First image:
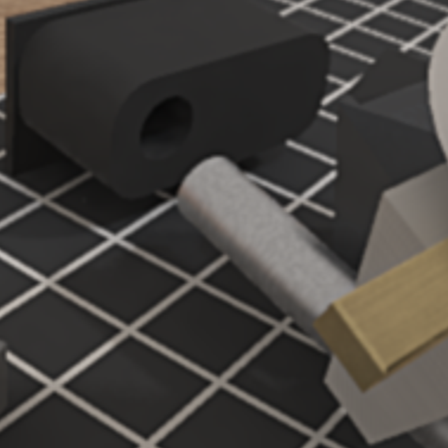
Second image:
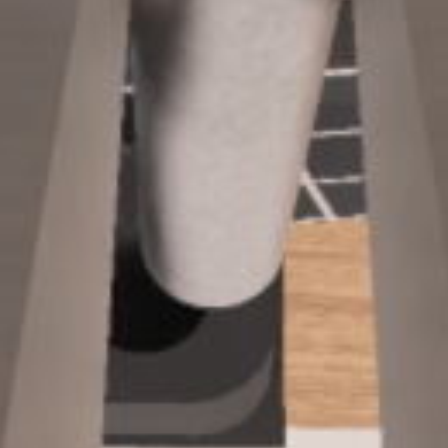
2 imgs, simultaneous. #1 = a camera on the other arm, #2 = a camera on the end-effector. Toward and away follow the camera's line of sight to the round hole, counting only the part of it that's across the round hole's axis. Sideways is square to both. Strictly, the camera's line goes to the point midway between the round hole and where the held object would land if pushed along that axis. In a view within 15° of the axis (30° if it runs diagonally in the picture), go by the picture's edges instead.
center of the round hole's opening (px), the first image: (166, 128)
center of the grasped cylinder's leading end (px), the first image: (205, 186)
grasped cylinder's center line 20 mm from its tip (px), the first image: (262, 239)
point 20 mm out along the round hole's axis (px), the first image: (222, 164)
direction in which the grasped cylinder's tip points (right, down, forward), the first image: [-0.57, -0.54, 0.62]
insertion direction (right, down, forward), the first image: [-0.62, -0.44, 0.65]
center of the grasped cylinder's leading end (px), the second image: (213, 239)
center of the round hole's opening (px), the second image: (143, 288)
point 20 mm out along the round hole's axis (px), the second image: (131, 251)
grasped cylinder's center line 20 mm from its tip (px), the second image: (219, 166)
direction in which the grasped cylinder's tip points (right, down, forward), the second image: [-0.05, 0.57, 0.82]
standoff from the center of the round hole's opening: 25 mm
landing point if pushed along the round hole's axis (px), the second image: (217, 286)
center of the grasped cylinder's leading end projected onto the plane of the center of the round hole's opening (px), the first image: (137, 139)
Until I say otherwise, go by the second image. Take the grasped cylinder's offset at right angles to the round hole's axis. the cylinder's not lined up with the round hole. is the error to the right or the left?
to the right
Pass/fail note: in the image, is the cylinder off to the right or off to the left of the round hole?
Off to the right
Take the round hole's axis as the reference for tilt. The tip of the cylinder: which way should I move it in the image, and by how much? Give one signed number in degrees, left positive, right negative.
-3°
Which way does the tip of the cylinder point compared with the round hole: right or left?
Left
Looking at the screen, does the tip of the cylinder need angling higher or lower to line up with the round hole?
Higher
